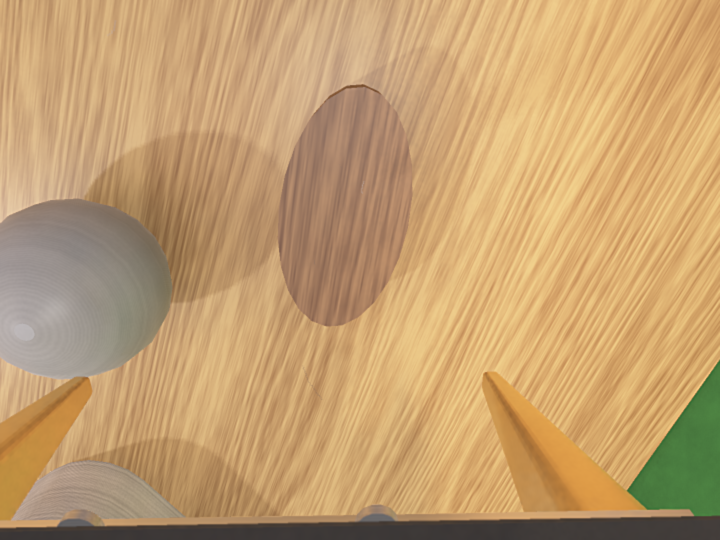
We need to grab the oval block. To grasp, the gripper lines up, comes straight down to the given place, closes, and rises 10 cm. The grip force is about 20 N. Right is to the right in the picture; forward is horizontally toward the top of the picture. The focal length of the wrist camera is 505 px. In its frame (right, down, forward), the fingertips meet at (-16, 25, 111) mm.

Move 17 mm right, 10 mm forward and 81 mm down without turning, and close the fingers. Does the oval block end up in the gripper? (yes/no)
yes

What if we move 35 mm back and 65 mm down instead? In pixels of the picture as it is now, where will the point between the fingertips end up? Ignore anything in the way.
(313, 358)

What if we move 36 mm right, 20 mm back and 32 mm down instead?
(427, 374)

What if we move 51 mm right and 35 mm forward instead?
(541, 230)

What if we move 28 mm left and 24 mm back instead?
(176, 467)

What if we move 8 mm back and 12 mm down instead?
(295, 379)

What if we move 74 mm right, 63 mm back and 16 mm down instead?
(552, 524)

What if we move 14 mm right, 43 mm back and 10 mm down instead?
(352, 495)
